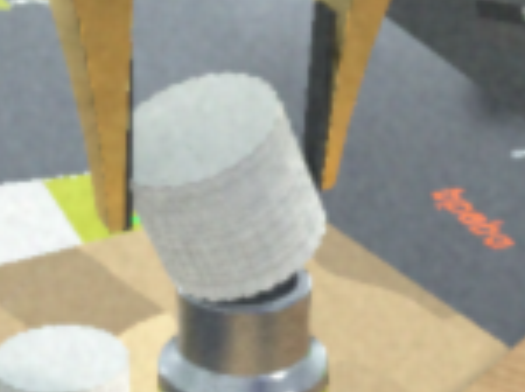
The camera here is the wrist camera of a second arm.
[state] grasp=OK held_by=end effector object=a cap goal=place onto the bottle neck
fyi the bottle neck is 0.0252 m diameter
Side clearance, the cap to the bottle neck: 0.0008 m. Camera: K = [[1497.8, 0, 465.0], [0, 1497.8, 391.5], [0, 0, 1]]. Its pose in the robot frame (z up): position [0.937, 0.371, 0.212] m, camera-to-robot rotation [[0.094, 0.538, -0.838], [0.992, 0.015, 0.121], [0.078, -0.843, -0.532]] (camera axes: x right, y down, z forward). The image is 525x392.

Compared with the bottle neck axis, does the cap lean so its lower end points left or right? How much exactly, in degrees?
Right, 19°

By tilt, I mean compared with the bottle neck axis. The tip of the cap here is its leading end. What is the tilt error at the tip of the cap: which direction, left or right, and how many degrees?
Right, 19°
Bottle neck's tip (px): (243, 278)

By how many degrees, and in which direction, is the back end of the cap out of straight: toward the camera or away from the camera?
13°, toward the camera

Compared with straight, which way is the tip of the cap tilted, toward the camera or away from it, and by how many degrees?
Away from the camera, 13°
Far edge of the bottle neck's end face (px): (243, 248)
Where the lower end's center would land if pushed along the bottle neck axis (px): (245, 279)
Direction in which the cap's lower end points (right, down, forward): [0.23, 0.66, 0.71]

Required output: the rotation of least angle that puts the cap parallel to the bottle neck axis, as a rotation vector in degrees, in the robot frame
[-19, -13, 0]
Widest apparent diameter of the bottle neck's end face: 130 px
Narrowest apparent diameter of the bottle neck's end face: 61 px
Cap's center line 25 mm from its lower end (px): (196, 134)

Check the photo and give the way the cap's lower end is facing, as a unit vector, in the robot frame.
[-0.22, 0.33, -0.92]
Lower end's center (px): (245, 241)
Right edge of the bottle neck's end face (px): (308, 278)
